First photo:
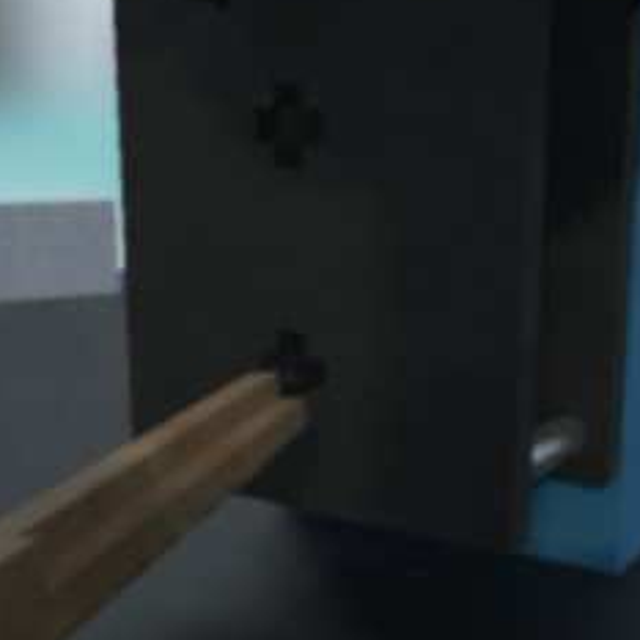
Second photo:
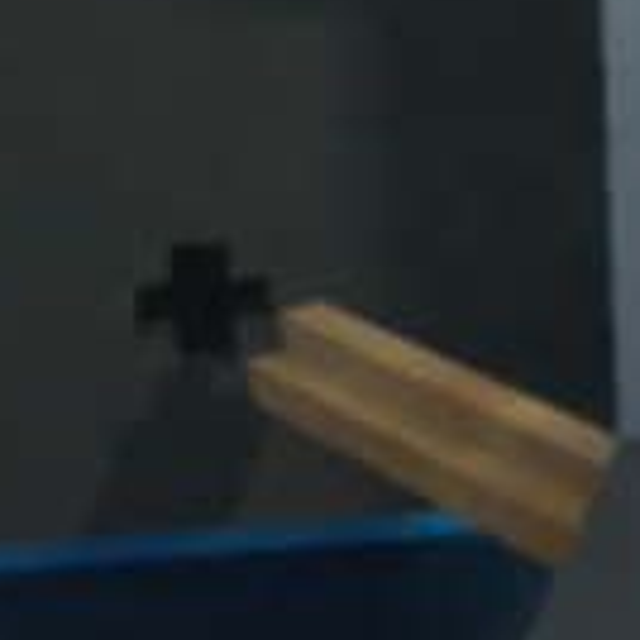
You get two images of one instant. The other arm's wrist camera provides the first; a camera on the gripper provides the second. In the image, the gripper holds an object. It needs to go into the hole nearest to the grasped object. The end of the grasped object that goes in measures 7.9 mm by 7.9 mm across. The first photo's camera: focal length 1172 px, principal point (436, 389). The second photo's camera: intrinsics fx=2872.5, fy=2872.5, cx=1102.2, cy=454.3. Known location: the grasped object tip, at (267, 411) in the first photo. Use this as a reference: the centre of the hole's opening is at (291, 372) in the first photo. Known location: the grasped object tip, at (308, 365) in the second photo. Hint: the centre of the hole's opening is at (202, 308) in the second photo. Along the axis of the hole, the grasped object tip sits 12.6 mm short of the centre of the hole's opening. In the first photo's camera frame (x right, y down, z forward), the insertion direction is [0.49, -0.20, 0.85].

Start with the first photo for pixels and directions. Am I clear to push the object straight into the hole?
No. Swing the object's back end 5° up in the image and 20° away from the camera, pivoting on its leading end. Twist it 5° clockwise, as seen from its back end. Shift the object 3.1 mm up in the image and 5.5 mm away from the camera. Then push it straight in.
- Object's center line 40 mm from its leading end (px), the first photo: (88, 540)
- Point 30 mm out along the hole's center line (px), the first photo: (90, 436)
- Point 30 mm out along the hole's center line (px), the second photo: (207, 445)
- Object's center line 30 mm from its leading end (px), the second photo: (520, 472)
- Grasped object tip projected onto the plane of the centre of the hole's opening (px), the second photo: (300, 313)
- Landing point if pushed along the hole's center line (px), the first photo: (339, 386)
